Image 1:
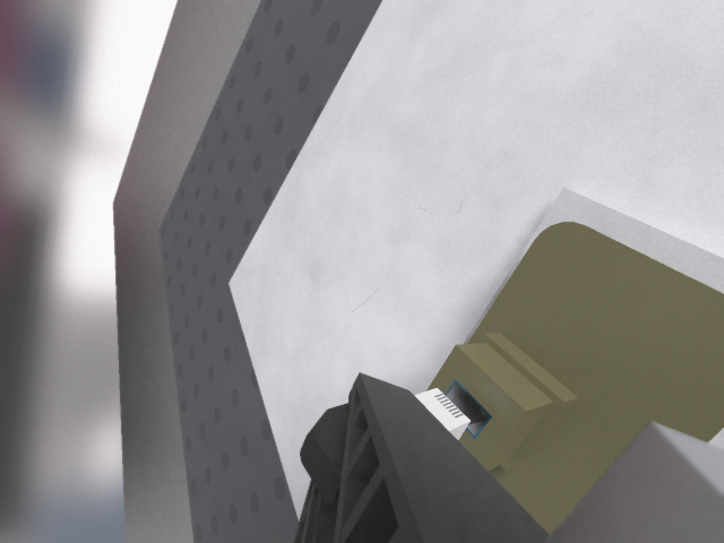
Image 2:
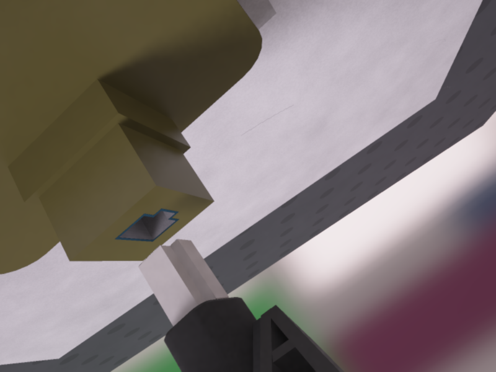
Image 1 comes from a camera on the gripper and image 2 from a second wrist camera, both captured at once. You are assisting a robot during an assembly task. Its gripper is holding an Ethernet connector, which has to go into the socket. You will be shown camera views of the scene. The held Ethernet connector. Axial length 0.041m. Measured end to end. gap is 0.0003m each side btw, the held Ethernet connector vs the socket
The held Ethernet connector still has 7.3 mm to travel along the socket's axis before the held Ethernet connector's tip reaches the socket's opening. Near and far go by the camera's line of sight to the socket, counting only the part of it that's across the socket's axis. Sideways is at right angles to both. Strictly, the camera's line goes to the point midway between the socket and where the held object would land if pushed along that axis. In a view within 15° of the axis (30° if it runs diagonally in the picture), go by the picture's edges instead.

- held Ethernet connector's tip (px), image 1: (448, 412)
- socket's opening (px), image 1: (465, 408)
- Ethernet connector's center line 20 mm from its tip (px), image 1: (395, 435)
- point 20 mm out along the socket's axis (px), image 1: (417, 420)
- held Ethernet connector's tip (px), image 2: (166, 256)
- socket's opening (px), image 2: (148, 228)
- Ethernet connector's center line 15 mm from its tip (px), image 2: (203, 316)
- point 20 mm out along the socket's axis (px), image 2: (195, 309)
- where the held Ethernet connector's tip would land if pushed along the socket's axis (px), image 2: (149, 227)
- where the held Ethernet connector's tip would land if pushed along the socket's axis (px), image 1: (464, 408)
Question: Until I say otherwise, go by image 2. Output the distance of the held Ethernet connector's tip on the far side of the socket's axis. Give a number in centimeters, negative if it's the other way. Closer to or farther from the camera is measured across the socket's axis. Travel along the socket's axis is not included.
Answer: 0.00
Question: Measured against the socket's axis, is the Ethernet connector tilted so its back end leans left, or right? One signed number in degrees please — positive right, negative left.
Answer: 2
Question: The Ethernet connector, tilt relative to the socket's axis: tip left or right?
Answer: left
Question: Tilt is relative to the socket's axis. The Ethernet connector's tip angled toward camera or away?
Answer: away
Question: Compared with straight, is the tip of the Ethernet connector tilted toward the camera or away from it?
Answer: The tip is tilted 5° away from the camera.
